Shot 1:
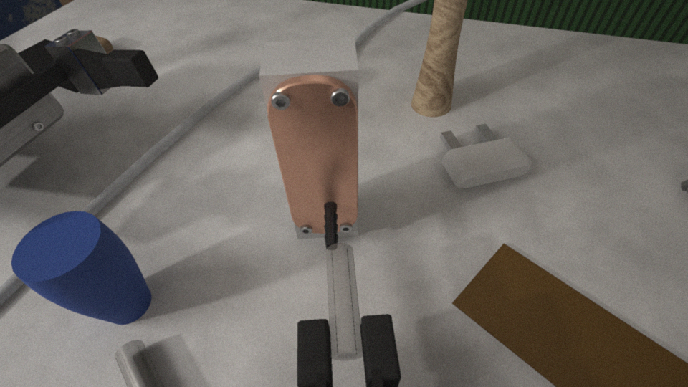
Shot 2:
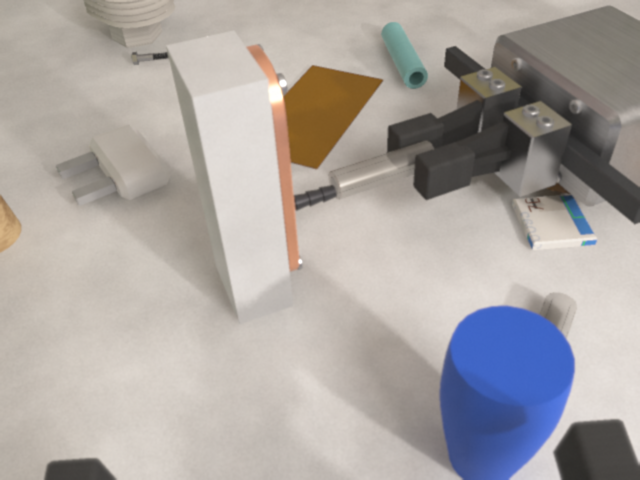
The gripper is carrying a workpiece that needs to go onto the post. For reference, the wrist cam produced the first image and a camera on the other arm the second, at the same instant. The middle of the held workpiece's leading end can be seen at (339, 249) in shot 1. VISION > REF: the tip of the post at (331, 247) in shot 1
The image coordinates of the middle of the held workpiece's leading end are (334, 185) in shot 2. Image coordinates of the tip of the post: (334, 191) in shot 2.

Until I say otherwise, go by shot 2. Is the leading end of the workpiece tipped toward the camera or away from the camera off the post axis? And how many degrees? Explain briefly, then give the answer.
Leading end at (334, 185)
30 mm back along its center line: (408, 161)
If it were straight, that would be at (409, 163)
The difference has a component of 0.6 px away from the camera
At about 1.12 px/mm, that's 0.6 / 1.12 = 0.5 mm
Its rear end leans asin(0.5 / 30) = 1° that way, so its leading end points toward the camera
=> toward, 1°
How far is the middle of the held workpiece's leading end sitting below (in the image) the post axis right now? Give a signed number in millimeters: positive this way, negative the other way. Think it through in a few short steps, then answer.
Leading end at (334, 185), post at (334, 191)
Gap along the axis ≈ 1.2 mm
Pushed straight on, it lands at (331, 186)
Its miss has a component of 5.3 px up in the image
Scale that way ≈ 2.83 px/mm
Offset = 5.3 / 2.83 = 1.9 mm
=> -1.9
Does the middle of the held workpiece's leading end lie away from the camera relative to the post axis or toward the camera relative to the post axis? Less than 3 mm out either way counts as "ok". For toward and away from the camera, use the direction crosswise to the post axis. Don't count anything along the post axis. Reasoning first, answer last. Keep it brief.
Shot 2: leading end at (334, 185), post at (334, 191)
Shot 1: leading end at (339, 249), post at (331, 247)
Let g be the gap along the axis, d the offset away from shot 2's camera, and s the offset downward in shot 2
s ≈ -1.9 mm
In shot 2 it looks 0.5 mm out along the axis: 0.96 g - 0.29 d = 0.5
In shot 1 it looks 2.9 mm across the axis (right is positive): 0.77 d - 0.64 s = 2.9
Solving: g = 1.2 mm, d = 2.2 mm
=> ok
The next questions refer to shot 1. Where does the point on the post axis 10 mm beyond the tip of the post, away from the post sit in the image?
(332, 270)
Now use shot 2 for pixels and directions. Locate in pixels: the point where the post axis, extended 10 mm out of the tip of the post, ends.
(360, 183)
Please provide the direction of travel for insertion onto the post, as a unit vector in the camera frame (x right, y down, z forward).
[-0.92, 0.29, -0.25]
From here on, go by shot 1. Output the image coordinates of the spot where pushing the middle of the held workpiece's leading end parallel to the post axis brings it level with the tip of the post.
(339, 247)
